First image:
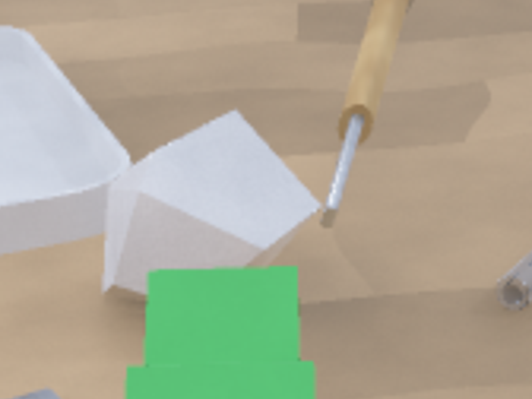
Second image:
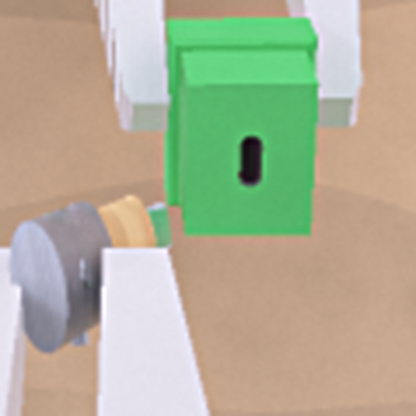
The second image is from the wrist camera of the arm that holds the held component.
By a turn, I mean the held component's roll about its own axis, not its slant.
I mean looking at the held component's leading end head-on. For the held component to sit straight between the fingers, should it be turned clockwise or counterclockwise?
Counterclockwise
